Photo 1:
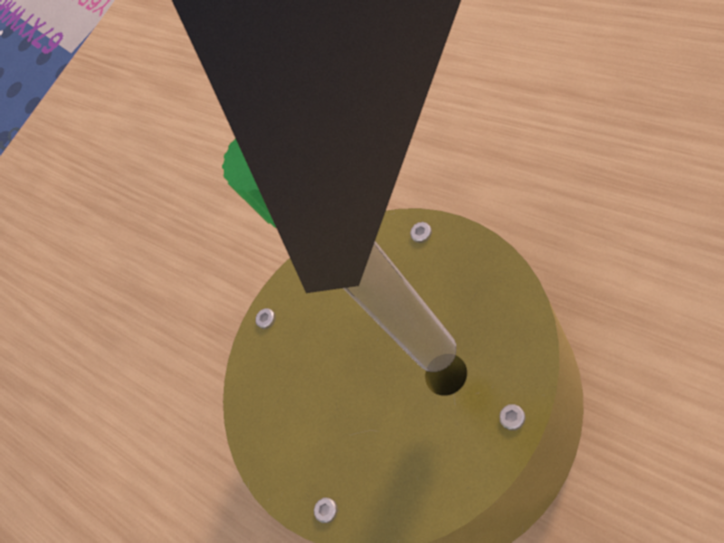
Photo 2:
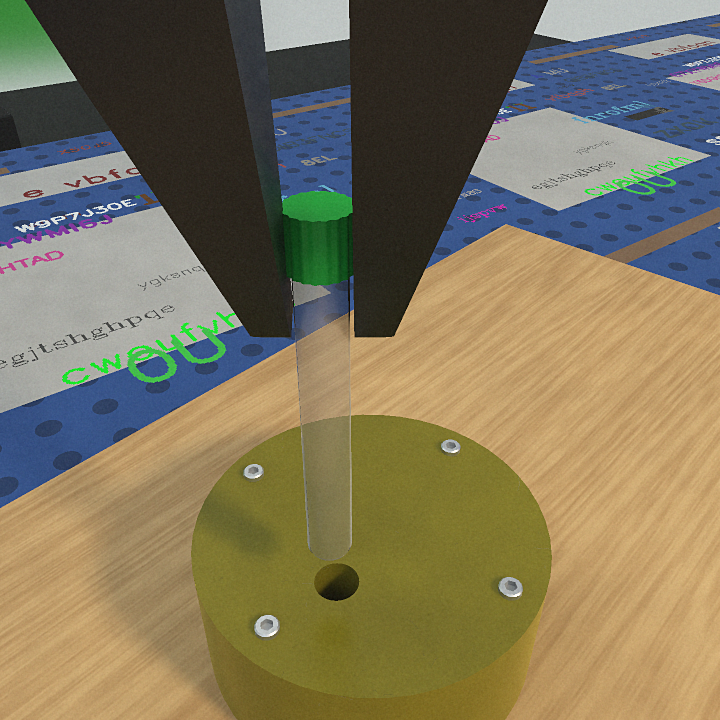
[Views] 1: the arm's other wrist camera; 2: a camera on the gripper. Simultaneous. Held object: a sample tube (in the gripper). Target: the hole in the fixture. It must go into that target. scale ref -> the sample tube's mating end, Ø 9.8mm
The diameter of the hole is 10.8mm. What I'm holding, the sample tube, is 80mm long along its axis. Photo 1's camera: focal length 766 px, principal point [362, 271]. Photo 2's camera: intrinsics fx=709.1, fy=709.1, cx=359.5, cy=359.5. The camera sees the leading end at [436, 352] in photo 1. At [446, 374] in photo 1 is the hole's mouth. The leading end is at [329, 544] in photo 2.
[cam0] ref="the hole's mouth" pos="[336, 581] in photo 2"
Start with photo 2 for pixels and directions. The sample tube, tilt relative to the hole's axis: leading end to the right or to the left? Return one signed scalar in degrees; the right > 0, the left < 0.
0

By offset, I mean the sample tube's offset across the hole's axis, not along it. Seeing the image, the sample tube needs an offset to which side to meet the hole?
The right

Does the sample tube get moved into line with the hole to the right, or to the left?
right

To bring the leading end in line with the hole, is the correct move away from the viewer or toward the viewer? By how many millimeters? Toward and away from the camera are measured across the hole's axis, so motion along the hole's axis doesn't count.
away, 2.6 mm
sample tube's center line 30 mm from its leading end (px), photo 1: [388, 298]
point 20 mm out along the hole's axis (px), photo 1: [419, 345]
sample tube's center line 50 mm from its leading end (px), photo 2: [323, 360]
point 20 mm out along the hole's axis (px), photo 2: [334, 524]
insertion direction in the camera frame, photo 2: [0.00, 0.82, 0.58]
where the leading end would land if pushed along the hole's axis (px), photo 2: [331, 591]
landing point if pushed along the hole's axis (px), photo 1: [457, 375]
